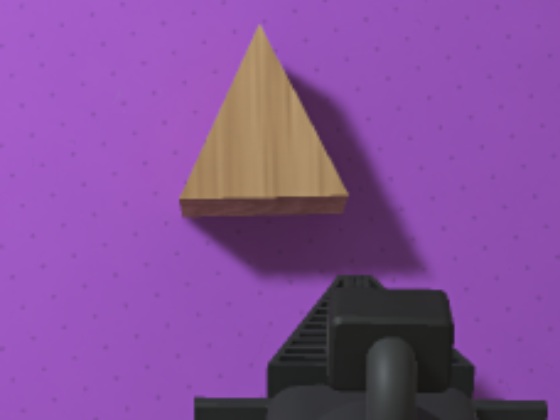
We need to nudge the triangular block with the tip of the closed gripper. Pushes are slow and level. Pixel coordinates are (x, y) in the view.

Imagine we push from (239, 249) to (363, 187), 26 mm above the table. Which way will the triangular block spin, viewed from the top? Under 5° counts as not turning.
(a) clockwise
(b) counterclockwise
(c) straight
b
